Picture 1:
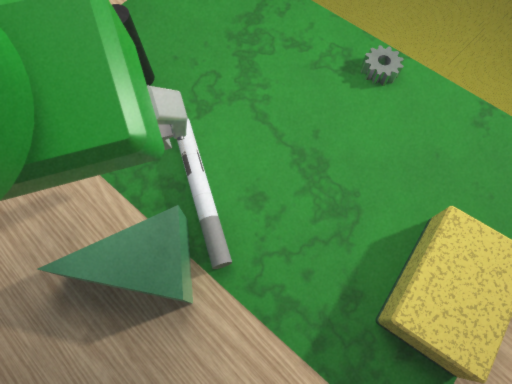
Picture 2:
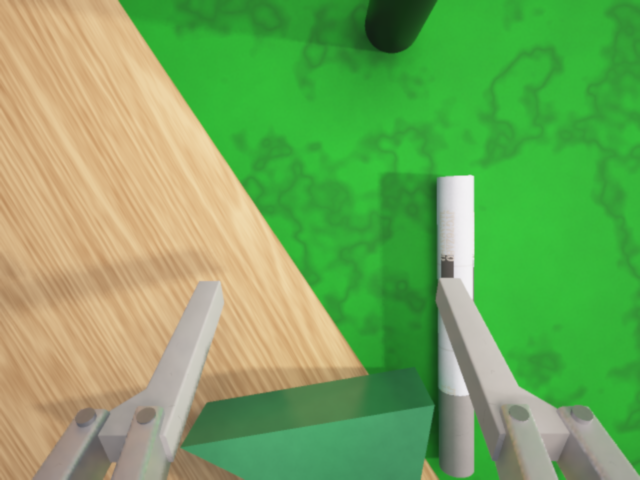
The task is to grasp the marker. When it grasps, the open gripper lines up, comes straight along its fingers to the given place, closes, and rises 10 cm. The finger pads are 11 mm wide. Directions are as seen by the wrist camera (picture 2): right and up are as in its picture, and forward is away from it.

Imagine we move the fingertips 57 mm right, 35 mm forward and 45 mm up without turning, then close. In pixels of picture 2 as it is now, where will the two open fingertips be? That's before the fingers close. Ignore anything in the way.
(363, 185) and (540, 182)

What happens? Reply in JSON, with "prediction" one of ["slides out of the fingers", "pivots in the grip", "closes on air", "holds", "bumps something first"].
{"prediction": "holds"}

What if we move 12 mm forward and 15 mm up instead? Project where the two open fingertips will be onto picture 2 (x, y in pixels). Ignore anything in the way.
(229, 251) and (428, 249)

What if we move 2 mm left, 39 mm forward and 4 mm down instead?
(238, 289) and (410, 287)

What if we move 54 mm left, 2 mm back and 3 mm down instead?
(74, 302) and (290, 300)

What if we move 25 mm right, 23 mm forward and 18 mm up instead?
(292, 244) and (480, 241)

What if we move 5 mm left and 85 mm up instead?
(208, 64) and (422, 59)
